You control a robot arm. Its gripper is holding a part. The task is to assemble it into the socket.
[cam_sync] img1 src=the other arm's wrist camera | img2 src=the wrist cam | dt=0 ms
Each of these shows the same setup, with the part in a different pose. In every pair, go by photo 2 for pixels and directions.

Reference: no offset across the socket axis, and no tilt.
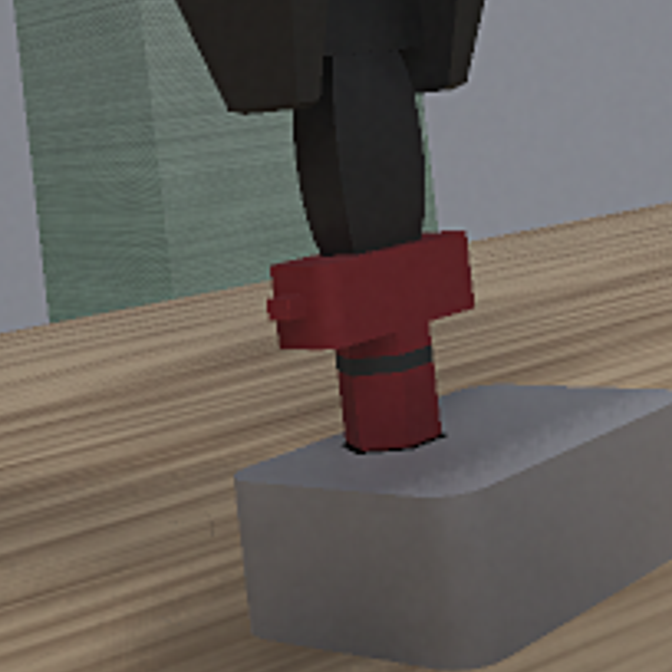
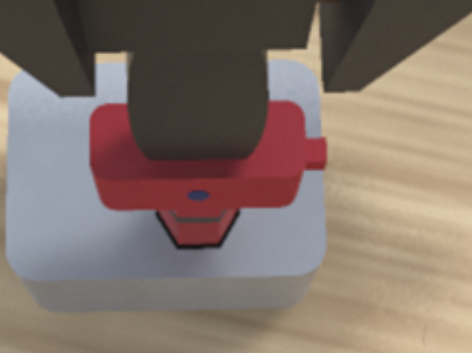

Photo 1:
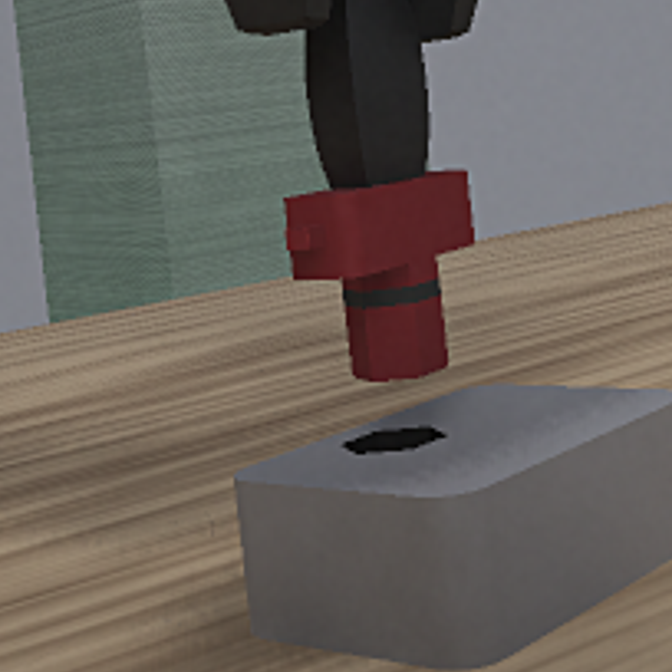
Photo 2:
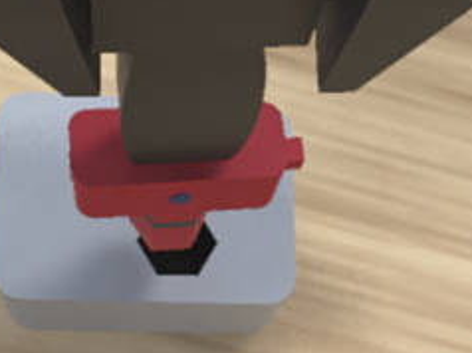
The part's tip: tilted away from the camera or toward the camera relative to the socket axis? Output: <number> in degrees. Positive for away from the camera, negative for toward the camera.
0

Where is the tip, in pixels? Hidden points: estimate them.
x=167, y=219

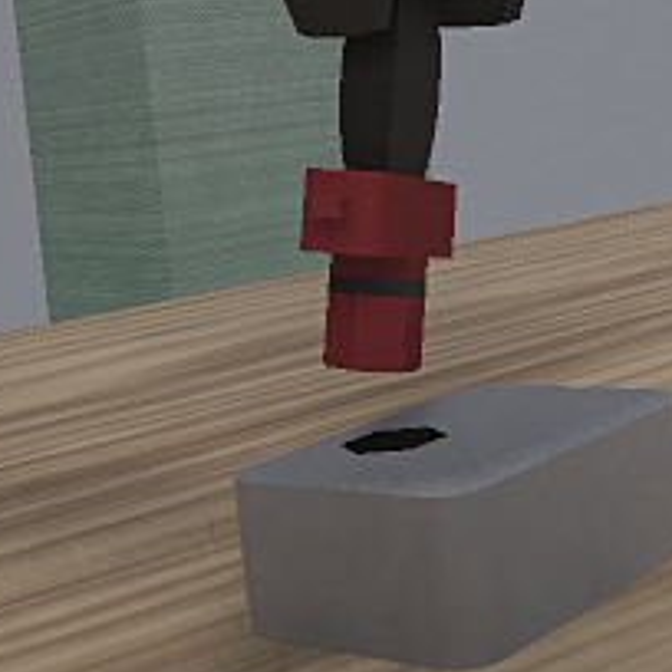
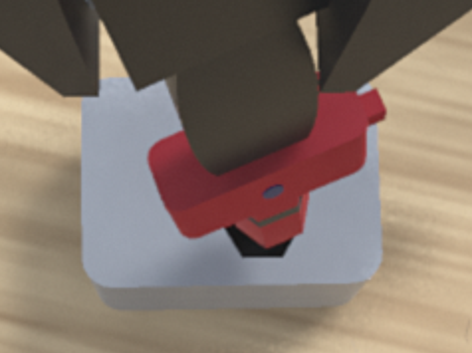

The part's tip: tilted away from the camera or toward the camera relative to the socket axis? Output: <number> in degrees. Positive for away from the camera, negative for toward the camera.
-1

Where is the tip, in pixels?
x=273, y=212
